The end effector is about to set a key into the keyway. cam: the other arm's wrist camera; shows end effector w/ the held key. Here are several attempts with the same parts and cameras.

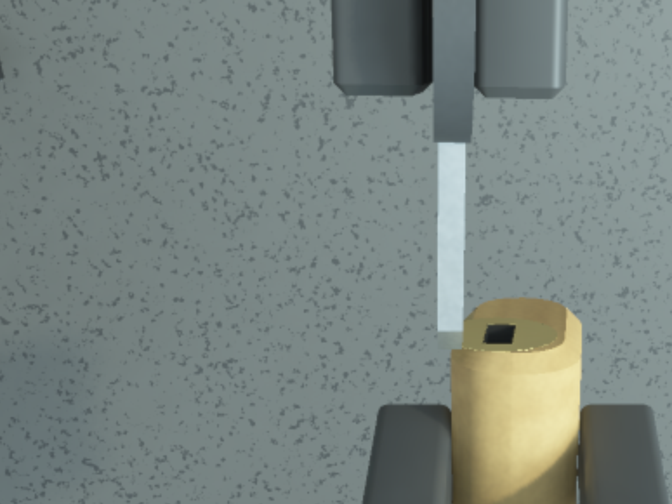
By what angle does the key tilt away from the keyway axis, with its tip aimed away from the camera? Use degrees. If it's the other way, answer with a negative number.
2
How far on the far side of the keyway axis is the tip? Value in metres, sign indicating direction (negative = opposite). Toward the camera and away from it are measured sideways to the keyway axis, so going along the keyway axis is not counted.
-0.0060
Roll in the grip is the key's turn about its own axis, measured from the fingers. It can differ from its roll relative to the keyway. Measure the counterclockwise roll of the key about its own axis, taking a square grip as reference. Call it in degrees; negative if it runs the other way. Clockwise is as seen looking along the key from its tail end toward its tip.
7
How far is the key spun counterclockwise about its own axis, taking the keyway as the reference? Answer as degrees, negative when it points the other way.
7
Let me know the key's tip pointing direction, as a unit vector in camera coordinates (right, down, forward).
[-0.03, 0.91, 0.41]
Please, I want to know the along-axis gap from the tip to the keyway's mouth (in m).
0.0004 m

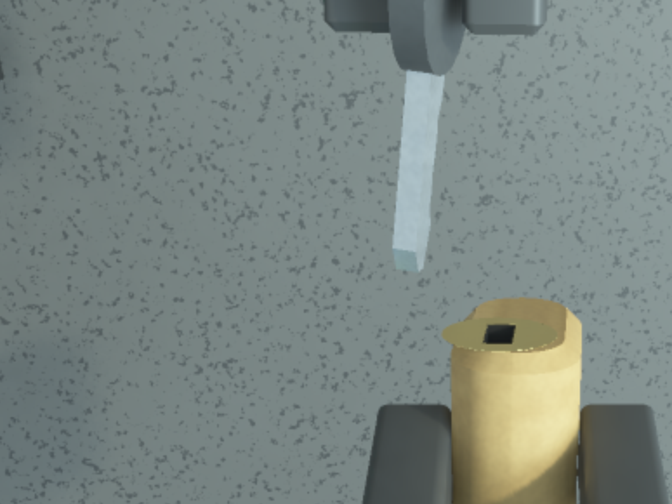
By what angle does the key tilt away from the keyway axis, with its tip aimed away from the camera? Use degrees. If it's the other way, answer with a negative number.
1
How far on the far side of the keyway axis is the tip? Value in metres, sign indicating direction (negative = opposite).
0.0073
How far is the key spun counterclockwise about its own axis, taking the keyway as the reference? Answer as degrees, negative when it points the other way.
-6
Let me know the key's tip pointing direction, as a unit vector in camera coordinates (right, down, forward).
[-0.12, 0.92, 0.38]
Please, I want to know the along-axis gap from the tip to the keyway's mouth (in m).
0.0058 m

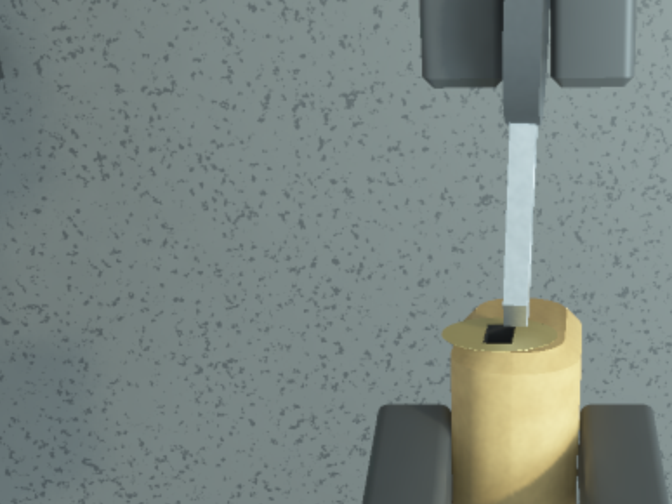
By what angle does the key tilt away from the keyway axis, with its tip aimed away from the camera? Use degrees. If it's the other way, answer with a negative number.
-2
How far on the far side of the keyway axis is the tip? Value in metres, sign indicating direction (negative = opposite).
0.0009
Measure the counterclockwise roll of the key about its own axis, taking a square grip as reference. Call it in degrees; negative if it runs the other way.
0
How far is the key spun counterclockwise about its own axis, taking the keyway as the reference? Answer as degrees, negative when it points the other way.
0
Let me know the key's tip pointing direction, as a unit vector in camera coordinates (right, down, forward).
[-0.04, 0.94, 0.34]
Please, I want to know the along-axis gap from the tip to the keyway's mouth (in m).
0.0009 m

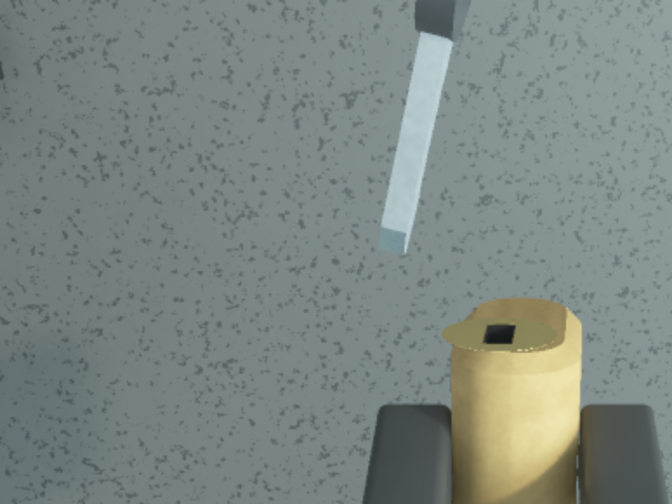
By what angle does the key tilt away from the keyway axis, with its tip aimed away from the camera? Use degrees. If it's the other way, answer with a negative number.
2
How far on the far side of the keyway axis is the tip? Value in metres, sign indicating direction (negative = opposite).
-0.0050
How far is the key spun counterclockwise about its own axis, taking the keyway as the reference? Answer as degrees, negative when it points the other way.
1
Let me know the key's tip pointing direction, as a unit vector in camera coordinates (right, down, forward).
[-0.24, 0.89, 0.38]
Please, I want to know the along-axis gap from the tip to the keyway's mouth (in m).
0.0108 m
